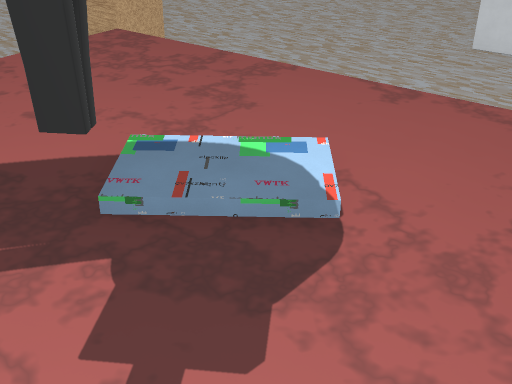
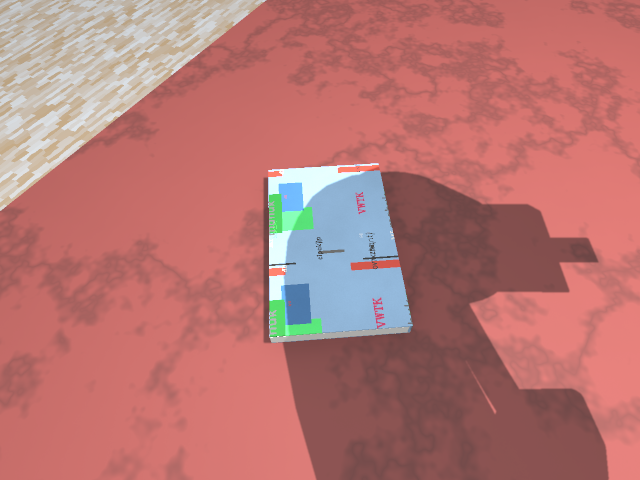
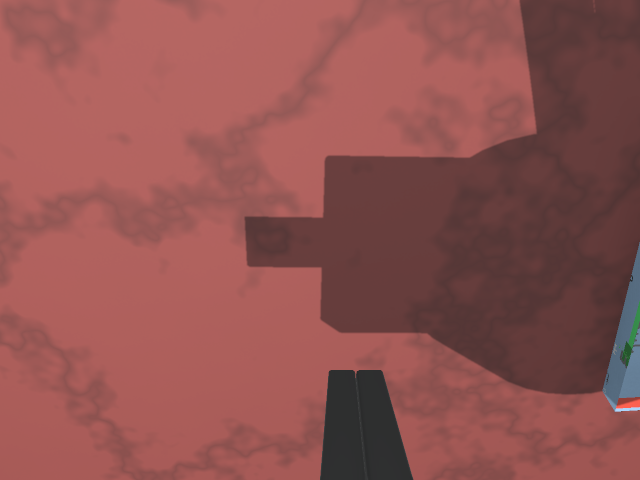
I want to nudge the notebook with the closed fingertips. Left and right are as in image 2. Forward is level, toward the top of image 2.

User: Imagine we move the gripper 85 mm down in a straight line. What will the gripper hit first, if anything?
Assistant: Nothing
